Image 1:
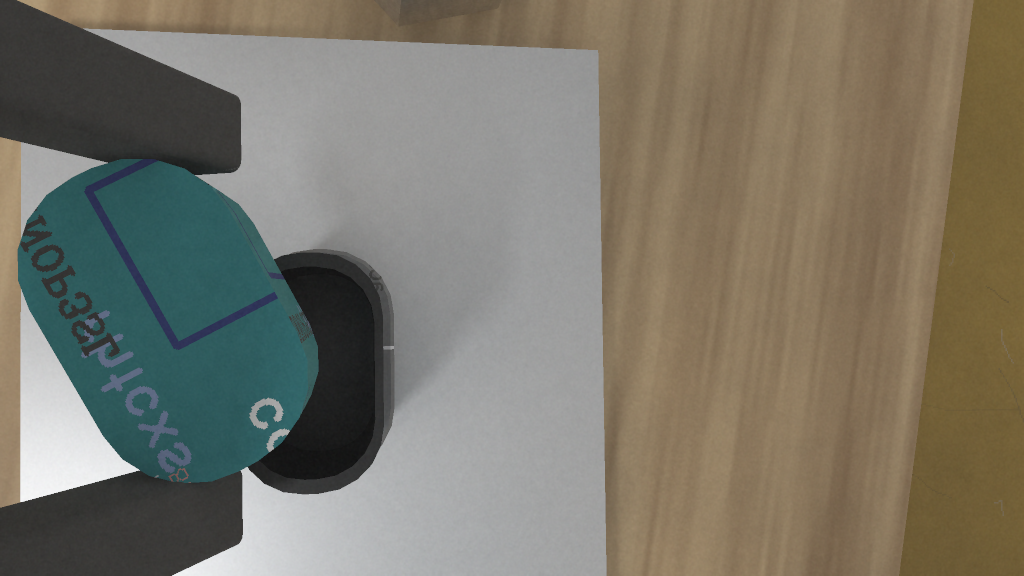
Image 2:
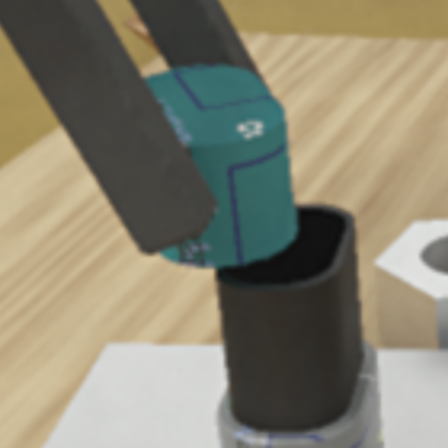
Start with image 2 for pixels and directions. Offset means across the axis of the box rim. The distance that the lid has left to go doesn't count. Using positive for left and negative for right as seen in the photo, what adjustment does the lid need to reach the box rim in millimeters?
-11.0 mm
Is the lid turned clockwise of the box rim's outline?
No.
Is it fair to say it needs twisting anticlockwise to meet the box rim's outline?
No
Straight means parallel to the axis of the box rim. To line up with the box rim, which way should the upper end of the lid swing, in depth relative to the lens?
Away from the lens
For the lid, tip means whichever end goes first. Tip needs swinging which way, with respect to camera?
Toward the camera.
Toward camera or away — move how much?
11.0 mm toward the camera.
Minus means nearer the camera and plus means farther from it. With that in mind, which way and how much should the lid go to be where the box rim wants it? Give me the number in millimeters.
-11.0 mm
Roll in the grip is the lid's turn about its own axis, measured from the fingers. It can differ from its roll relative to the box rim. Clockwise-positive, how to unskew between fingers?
+28°
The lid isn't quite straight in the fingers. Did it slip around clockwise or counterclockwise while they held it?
It slipped around counterclockwise, 28 degrees.
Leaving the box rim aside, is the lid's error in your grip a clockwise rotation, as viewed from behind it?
No
